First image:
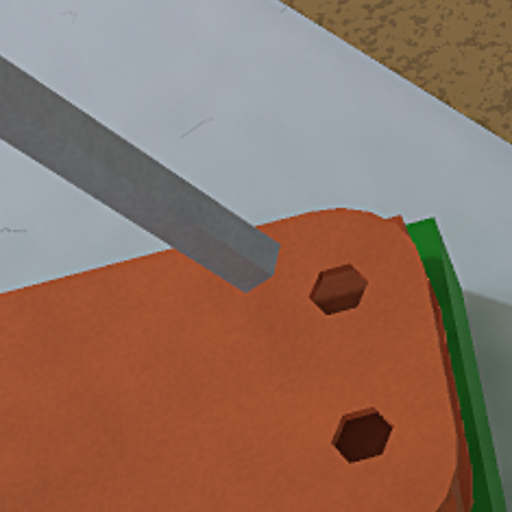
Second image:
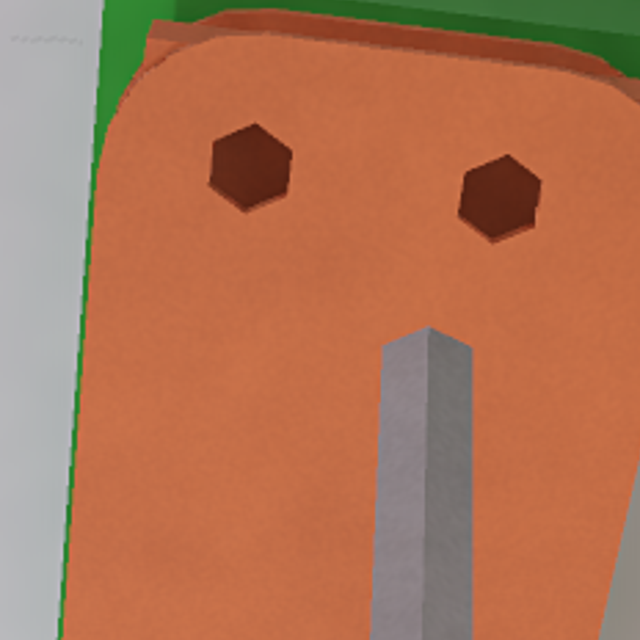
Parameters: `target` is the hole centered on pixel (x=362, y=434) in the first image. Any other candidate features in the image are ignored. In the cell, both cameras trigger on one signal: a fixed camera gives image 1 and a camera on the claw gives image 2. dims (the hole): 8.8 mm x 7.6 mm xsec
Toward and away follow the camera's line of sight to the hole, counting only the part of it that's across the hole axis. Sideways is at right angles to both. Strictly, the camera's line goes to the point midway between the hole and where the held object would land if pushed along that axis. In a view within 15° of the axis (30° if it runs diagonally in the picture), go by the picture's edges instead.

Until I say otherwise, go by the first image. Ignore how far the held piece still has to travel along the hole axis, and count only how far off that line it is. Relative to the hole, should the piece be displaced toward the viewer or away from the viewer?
Toward the viewer
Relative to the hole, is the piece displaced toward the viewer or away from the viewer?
Away from the viewer
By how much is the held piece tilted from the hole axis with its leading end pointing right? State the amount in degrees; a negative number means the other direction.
20
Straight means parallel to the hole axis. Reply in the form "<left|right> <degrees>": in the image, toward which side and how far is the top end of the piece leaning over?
left 20
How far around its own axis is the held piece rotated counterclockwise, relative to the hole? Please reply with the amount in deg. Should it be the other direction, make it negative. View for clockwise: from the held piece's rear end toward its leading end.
7
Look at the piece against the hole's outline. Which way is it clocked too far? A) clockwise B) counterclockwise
B
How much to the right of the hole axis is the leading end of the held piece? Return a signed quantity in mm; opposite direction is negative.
-2.1
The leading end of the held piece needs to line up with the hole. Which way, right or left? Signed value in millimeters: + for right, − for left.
2.1
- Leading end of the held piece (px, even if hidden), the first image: [255, 263]
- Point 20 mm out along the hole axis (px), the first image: [325, 363]
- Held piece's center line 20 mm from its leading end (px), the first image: [154, 197]
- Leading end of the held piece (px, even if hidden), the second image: [426, 362]
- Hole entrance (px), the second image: [500, 199]
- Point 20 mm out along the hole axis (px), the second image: [513, 265]
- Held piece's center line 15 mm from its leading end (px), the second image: [423, 491]
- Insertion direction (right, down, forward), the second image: [0.05, -0.51, 0.86]
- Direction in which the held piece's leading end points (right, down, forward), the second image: [0.07, -0.78, 0.63]
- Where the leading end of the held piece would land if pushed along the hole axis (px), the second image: [416, 233]
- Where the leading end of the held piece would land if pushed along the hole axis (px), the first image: [325, 396]
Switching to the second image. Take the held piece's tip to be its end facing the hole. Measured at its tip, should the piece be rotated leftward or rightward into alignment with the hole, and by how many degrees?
Leftward, 5°
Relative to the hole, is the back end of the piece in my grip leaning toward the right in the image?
No
